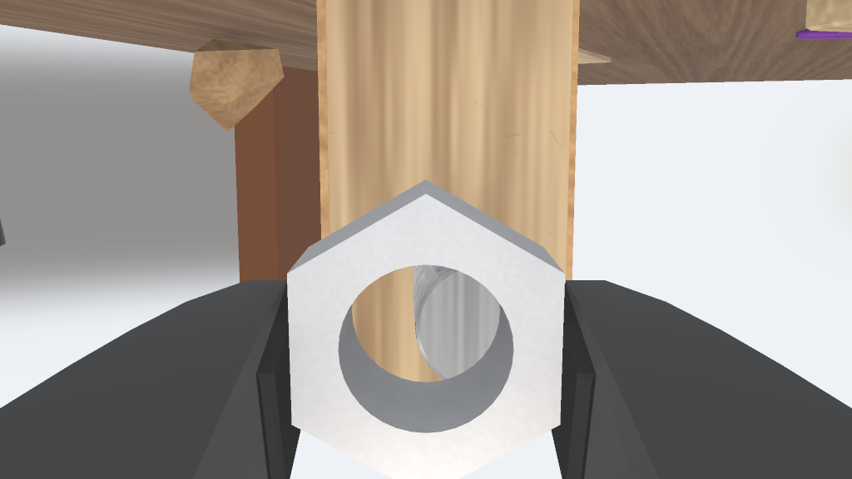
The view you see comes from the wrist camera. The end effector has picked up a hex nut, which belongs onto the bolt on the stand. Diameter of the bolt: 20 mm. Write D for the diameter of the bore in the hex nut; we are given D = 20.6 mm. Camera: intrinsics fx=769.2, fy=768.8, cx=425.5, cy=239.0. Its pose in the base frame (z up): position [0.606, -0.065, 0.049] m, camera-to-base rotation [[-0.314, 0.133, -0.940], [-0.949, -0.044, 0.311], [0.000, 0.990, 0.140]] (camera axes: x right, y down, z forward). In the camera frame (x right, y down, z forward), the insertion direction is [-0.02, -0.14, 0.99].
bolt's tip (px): [482, 328]
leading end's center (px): [425, 311]
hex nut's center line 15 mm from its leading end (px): [425, 345]
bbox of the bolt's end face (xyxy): [420, 266, 545, 388]
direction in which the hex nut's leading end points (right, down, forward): [0.00, -0.18, 0.98]
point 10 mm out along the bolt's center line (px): [489, 347]
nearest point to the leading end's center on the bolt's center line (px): [484, 332]
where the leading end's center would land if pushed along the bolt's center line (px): [425, 307]
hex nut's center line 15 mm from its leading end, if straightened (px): [428, 340]

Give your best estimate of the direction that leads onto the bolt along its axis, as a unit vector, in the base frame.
[-0.94, 0.33, 0.00]

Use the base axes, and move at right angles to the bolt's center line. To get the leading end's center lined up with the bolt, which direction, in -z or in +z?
+z

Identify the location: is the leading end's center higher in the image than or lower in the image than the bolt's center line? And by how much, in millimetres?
higher, 3 mm

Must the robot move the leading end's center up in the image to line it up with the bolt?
no

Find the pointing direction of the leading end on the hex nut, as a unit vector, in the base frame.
[-0.95, 0.31, -0.04]

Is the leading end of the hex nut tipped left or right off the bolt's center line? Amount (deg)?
right, 1°

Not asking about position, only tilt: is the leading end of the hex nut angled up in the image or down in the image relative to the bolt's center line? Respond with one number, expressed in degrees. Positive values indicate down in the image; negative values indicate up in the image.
-2

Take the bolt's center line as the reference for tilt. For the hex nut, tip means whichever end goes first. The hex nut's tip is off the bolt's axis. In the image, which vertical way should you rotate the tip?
Down
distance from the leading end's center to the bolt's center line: 9 mm
